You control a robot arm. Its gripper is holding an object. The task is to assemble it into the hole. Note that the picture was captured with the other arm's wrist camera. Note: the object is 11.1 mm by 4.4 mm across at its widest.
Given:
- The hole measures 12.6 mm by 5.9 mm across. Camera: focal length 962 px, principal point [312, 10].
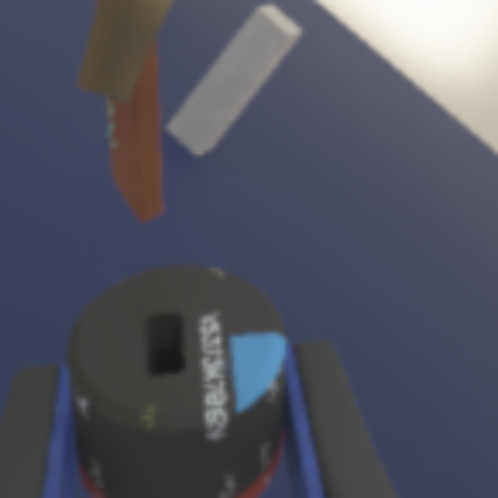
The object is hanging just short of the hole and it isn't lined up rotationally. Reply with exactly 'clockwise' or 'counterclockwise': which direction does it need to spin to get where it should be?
clockwise

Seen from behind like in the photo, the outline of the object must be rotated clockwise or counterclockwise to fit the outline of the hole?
clockwise

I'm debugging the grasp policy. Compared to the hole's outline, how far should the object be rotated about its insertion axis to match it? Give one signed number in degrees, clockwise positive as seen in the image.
27°

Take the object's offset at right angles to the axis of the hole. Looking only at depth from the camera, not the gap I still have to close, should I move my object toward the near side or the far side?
Toward the near side.

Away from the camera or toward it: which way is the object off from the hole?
away

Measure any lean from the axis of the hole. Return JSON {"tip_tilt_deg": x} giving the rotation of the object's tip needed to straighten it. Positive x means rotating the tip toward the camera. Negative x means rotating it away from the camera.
{"tip_tilt_deg": 17}

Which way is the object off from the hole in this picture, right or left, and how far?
Left, 3 mm

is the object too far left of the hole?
yes
